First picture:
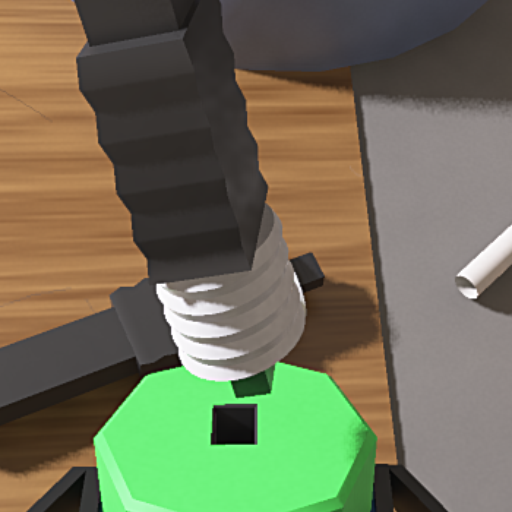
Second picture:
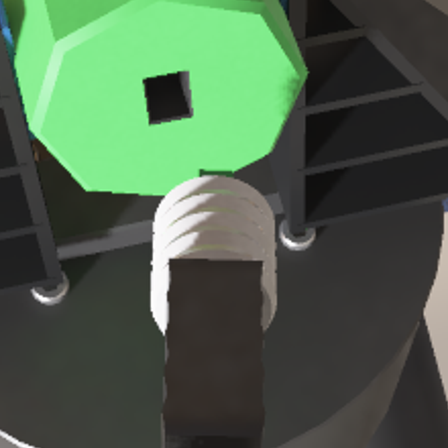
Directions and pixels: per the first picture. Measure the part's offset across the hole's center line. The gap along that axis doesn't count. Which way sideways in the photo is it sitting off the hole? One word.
right
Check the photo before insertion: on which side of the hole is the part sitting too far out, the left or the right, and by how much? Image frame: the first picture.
The right, 2 mm
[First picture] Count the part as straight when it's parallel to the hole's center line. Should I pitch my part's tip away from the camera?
Yes.
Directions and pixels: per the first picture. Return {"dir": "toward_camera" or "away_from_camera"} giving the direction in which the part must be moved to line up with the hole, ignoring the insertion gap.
{"dir": "away_from_camera"}
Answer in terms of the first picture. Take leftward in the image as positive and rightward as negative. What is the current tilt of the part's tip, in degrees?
-13°
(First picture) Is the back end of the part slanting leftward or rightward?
It slants leftward.
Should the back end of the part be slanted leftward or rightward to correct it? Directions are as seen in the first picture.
It should be slanted rightward.
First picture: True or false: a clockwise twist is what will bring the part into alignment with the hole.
False
